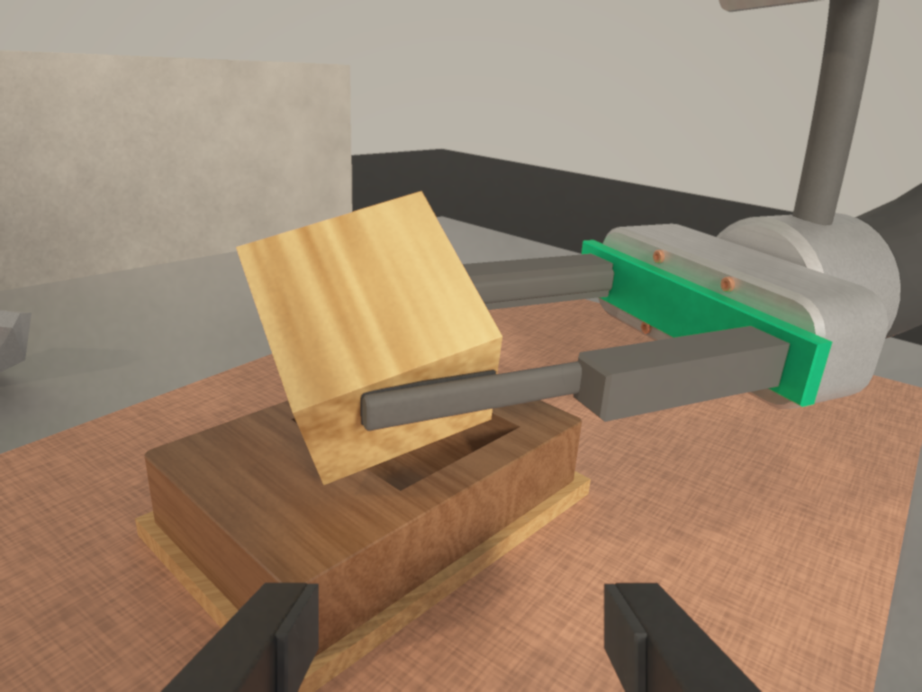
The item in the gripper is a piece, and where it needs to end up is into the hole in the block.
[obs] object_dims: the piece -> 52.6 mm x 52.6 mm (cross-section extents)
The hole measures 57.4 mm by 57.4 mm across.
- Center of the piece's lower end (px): (379, 379)
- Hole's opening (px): (406, 423)
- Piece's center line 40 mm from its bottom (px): (366, 305)
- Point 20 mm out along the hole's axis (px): (407, 372)
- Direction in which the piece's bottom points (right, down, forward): [-0.02, 0.52, 0.85]
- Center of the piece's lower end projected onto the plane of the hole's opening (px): (378, 450)
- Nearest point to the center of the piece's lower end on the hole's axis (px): (408, 356)

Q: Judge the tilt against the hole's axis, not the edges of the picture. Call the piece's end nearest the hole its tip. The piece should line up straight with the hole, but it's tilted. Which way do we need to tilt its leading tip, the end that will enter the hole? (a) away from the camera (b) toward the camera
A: b

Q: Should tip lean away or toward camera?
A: toward

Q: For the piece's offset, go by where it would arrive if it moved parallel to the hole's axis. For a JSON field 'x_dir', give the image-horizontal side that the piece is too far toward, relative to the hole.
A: left

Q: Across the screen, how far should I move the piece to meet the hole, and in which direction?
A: 9 mm to the right

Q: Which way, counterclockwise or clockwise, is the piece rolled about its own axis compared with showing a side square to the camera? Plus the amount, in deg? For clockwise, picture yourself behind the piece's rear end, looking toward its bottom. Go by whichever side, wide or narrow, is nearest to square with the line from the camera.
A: Counterclockwise, 11.9°

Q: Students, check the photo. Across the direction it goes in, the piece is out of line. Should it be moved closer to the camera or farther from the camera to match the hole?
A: Farther

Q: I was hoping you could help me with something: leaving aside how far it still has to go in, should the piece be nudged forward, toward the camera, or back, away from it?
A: back

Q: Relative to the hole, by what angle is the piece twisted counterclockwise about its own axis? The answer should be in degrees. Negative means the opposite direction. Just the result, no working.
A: -21.4

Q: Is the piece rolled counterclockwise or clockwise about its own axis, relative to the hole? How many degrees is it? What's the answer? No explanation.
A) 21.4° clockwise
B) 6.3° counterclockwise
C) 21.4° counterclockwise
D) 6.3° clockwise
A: A
